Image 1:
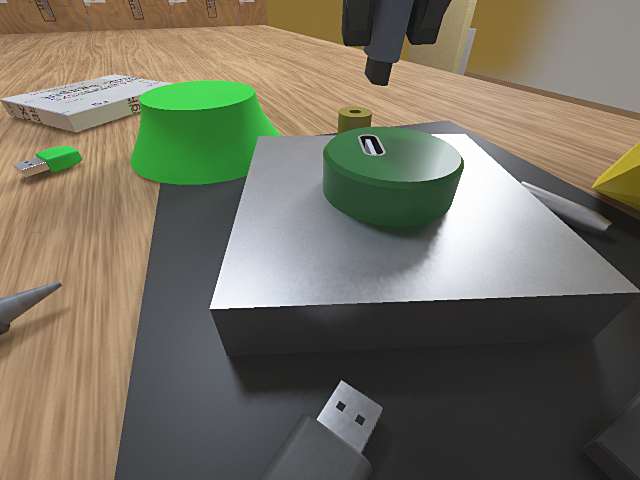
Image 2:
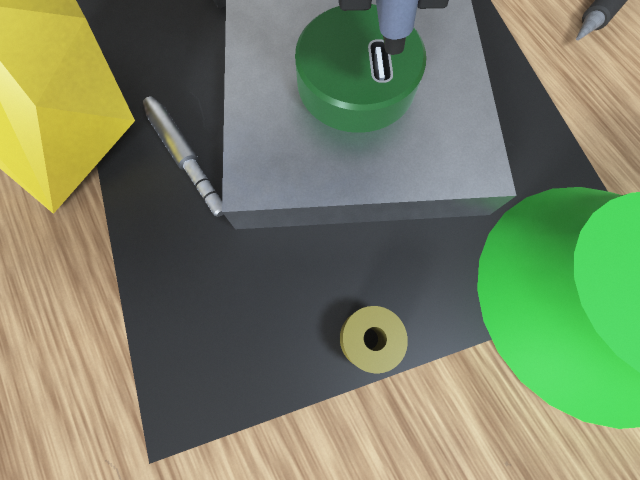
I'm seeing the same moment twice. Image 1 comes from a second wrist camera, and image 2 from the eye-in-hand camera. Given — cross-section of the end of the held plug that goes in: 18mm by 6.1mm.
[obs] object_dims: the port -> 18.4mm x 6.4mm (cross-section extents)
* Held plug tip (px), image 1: [375, 79]
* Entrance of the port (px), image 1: [371, 144]
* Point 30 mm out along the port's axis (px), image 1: [381, 53]
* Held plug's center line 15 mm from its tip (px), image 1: [385, 29]
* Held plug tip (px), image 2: [392, 32]
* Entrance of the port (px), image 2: [380, 60]
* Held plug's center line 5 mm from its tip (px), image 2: [393, 19]
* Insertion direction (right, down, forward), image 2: [0.01, 0.28, 0.96]
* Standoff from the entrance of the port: 20.8 mm
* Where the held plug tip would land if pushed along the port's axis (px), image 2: [381, 77]
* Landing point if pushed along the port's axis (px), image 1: [369, 136]

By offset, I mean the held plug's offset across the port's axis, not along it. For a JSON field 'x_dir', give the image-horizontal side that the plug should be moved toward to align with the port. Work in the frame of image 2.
left

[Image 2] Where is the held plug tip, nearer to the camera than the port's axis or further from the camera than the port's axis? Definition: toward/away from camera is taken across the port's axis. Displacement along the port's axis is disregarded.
Nearer

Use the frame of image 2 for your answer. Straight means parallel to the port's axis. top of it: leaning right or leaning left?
left

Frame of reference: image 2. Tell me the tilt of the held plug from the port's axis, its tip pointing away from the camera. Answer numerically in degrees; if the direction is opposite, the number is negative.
2

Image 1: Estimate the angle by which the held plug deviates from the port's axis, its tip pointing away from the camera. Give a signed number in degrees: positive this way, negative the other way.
-1

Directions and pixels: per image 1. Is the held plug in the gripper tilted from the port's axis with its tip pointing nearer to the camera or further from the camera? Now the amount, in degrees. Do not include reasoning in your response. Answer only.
1° nearer

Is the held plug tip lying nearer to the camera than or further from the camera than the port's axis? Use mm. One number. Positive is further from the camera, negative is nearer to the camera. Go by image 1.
7.8

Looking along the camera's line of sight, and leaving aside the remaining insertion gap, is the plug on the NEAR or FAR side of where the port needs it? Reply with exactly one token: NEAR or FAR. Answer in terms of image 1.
FAR
